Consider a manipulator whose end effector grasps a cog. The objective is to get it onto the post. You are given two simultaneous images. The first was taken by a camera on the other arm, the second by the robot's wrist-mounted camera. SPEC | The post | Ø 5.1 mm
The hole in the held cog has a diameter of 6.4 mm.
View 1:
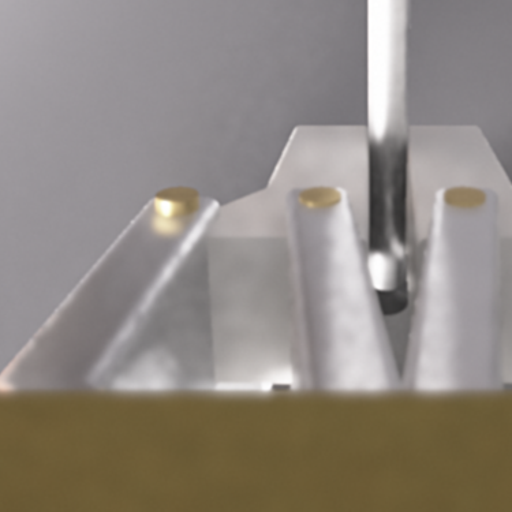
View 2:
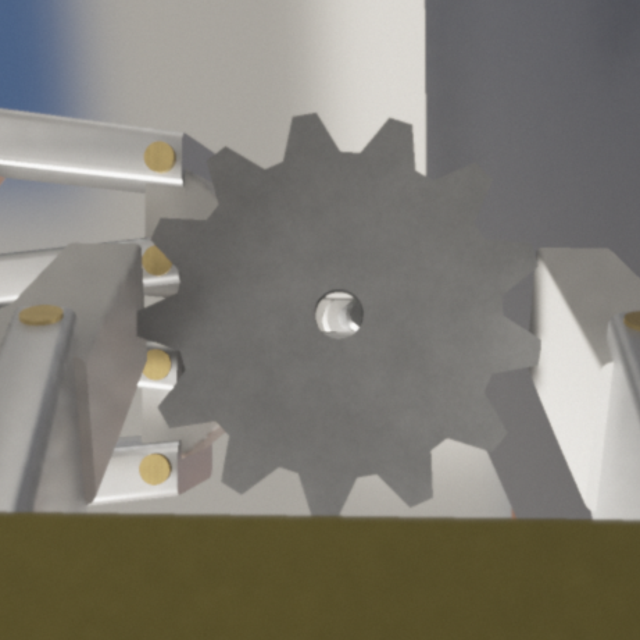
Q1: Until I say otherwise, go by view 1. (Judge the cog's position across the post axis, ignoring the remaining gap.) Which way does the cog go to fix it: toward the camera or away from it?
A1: Away from the camera, 4 mm.

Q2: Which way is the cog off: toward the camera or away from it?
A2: Toward the camera, 4 mm.

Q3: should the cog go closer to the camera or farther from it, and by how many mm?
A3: farther from the camera, 4 mm
